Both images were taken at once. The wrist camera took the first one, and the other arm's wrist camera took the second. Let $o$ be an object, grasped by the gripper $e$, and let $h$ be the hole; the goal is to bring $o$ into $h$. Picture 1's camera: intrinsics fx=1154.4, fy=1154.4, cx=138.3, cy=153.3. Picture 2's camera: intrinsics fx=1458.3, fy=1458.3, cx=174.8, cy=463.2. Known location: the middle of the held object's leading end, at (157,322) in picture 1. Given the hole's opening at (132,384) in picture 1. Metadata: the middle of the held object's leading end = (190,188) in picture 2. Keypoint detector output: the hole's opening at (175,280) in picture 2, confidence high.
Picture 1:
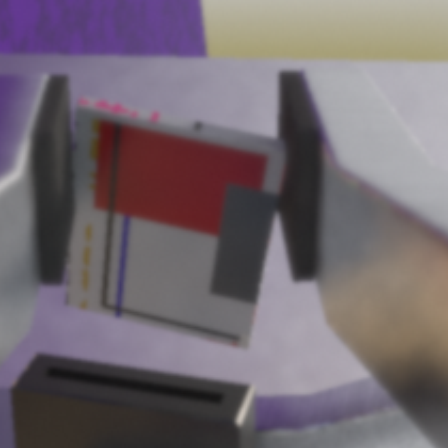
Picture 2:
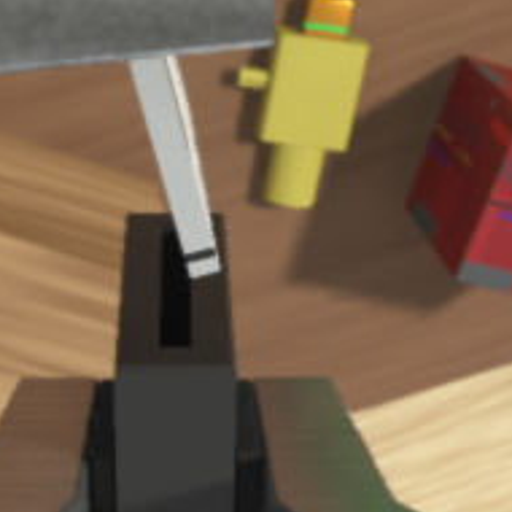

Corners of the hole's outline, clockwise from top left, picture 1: (48,366), (225,393), (220,404), (41,376)
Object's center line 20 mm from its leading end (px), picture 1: (172,204)
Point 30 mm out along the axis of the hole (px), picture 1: (124,172)
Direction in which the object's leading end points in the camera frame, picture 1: [-0.07, 0.78, 0.62]
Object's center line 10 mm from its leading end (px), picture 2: (158,71)
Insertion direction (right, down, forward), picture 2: [0.00, 0.86, 0.52]
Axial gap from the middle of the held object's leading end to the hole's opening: 0.91 cm
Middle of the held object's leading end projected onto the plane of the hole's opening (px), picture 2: (190,297)
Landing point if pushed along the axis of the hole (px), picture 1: (159,383)
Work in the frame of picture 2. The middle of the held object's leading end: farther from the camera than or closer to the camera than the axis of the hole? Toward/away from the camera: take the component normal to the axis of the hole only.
Closer
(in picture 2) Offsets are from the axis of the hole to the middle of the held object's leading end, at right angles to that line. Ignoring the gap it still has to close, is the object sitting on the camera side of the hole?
Yes
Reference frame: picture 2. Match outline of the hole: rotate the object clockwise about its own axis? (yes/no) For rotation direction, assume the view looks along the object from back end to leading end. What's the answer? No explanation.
Yes
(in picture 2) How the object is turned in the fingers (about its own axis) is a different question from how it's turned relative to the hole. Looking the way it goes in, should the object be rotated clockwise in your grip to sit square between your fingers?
No
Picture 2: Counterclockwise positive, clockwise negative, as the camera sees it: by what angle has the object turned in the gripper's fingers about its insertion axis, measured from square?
-14°
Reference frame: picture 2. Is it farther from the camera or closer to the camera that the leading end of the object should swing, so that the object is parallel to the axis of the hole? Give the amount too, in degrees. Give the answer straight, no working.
11 degrees closer
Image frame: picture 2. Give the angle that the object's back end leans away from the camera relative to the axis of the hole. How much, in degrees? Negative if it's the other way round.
-11
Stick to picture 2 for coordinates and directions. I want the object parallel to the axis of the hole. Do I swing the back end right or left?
Right
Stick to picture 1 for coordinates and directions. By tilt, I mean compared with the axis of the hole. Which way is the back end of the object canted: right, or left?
It's canted right.
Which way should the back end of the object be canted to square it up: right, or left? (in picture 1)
It should be canted left.
